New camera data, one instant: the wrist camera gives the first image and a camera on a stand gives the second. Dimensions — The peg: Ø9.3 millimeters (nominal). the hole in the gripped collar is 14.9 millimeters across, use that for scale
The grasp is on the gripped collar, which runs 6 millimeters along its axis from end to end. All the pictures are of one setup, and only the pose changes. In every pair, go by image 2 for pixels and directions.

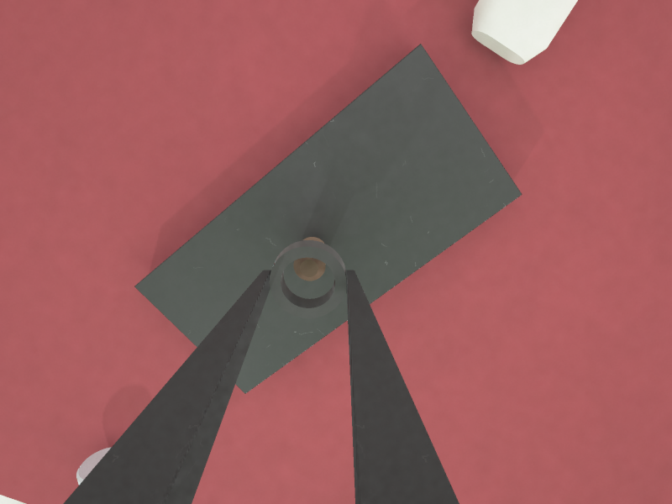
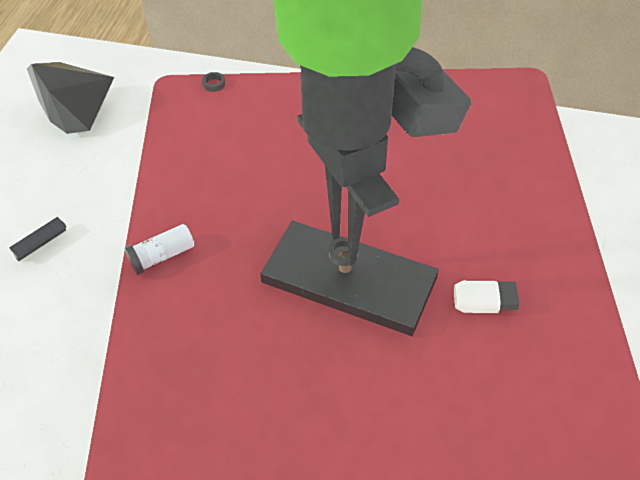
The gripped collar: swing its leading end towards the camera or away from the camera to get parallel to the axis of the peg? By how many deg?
Away, 0.1°
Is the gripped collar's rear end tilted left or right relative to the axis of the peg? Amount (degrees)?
Right, 0.4°
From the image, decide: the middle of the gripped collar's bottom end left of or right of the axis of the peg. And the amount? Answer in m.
Left, 0.0015 m
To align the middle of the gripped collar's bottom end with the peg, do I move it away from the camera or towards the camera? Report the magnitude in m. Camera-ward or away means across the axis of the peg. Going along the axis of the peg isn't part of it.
Away, 0.0010 m
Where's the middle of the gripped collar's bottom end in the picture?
[343, 254]

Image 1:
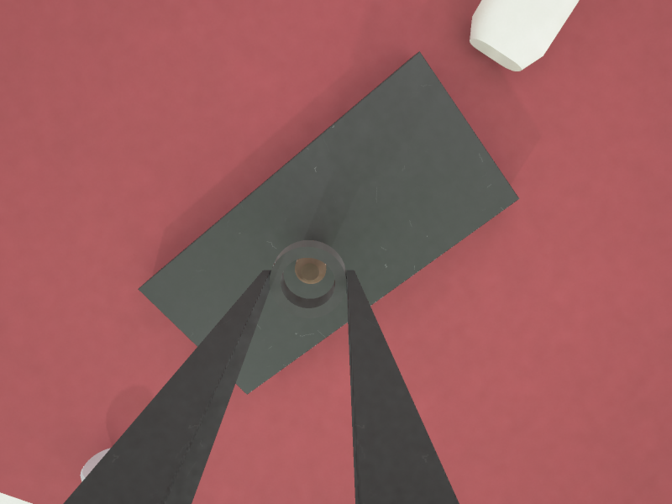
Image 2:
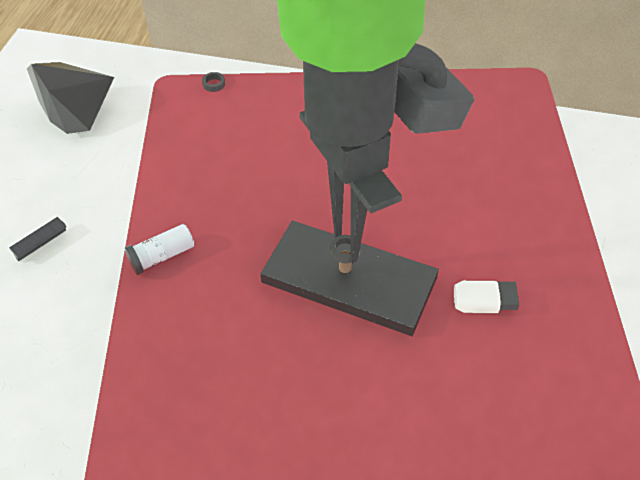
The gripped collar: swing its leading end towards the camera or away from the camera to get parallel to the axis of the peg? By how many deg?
0.0°
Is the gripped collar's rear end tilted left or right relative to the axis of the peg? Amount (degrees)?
0.0°
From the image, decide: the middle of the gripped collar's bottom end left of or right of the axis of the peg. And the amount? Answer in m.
0.0000 m
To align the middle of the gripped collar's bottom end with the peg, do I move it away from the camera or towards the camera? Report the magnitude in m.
0.0000 m
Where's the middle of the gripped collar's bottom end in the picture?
[345, 251]

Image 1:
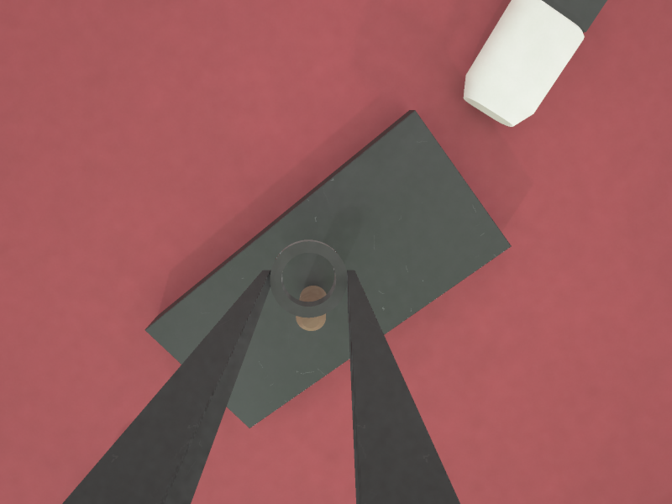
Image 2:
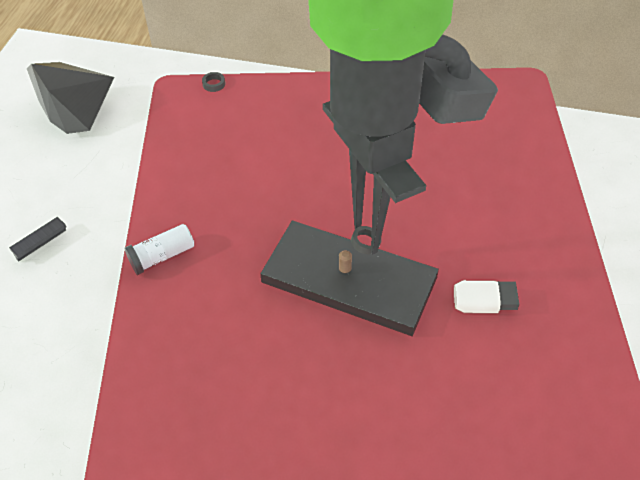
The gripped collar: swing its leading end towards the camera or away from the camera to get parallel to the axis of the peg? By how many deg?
Away, 2.2°
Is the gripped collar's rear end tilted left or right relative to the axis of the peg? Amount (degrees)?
Right, 13.4°
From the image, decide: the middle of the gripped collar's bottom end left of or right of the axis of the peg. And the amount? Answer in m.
Right, 0.0136 m
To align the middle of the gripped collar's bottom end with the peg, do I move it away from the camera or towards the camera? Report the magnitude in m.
Towards, 0.0082 m
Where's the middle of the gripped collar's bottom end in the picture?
[364, 242]

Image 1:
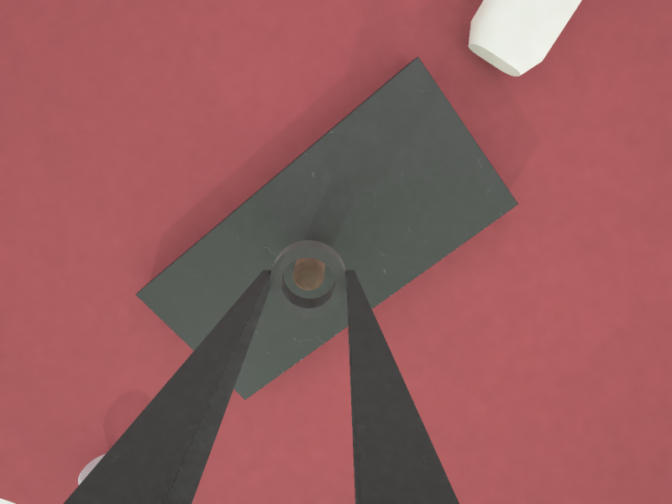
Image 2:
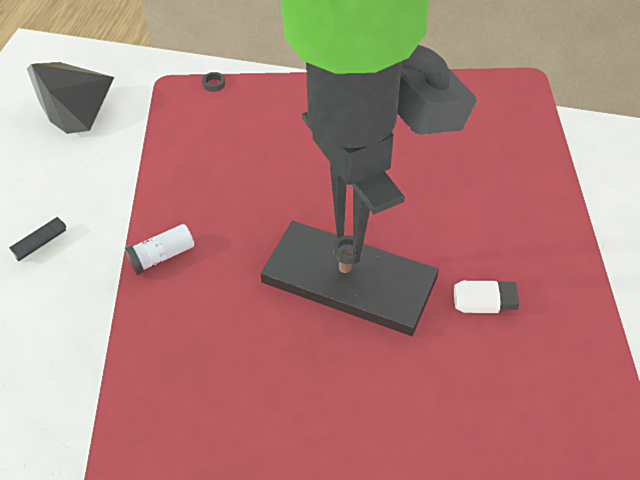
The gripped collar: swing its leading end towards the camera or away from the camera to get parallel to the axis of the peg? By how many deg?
Towards, 0.2°
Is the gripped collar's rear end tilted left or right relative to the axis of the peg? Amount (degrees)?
Left, 0.1°
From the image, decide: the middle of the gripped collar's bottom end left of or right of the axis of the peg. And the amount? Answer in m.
Right, 0.0016 m
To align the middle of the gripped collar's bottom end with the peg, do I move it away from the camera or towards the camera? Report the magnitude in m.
Towards, 0.0003 m
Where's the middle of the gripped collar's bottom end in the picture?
[347, 252]

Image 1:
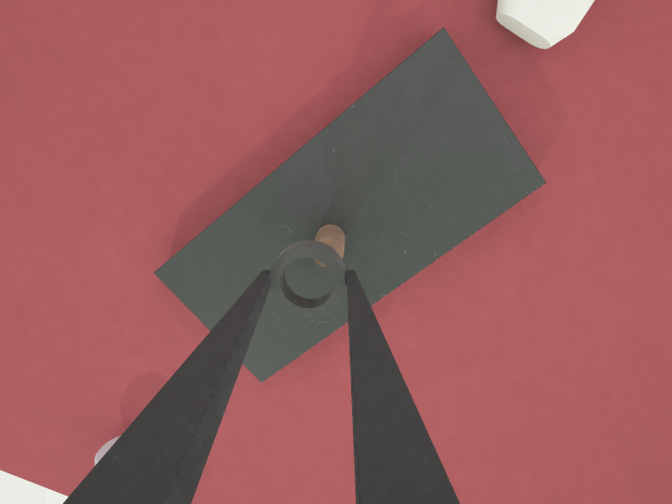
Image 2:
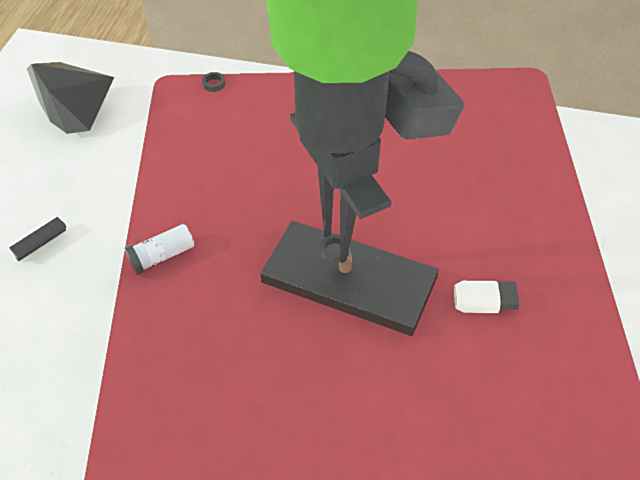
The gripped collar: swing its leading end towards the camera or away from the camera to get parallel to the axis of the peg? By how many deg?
Away, 2.3°
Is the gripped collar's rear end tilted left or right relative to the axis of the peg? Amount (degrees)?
Left, 1.1°
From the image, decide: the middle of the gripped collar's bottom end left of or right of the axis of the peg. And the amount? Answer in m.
Left, 0.0075 m
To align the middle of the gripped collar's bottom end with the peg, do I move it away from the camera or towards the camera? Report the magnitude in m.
Towards, 0.0014 m
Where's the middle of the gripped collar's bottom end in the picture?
[335, 251]

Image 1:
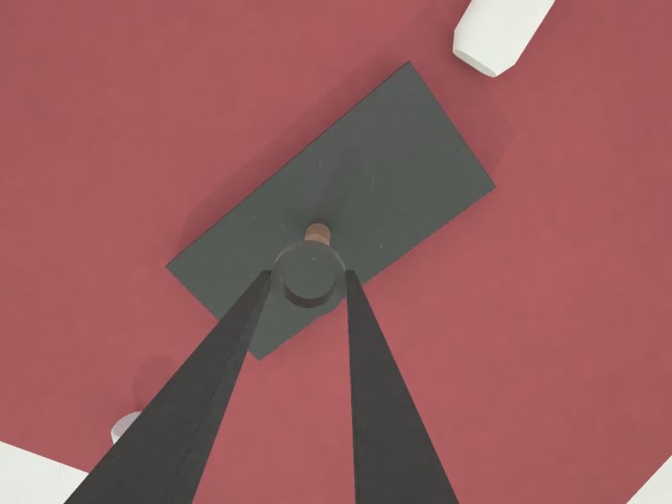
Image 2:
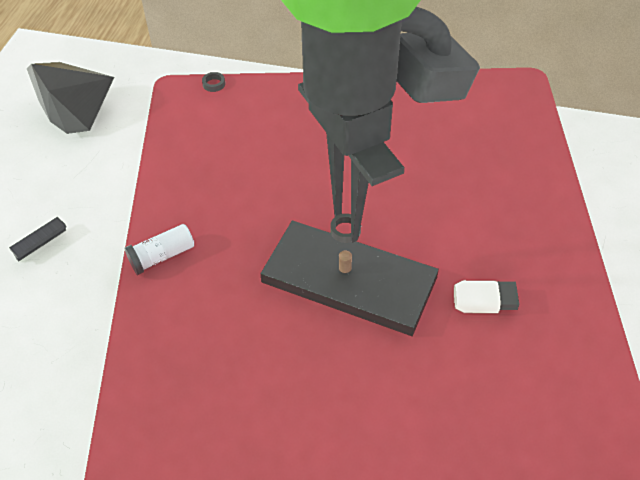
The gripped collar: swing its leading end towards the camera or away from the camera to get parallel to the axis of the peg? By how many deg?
Away, 0.2°
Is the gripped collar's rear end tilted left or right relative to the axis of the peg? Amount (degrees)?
Right, 0.1°
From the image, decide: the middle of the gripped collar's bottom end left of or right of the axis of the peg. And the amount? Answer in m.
Left, 0.0002 m
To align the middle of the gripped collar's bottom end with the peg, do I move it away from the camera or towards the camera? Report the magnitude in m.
Towards, 0.0005 m
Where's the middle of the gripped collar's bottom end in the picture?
[345, 231]
